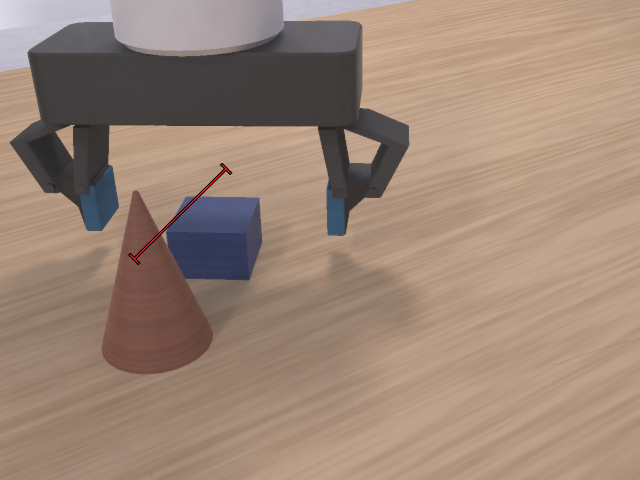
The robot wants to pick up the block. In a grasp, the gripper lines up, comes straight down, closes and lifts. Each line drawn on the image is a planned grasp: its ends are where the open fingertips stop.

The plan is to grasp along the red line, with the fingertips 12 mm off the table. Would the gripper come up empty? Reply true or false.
true
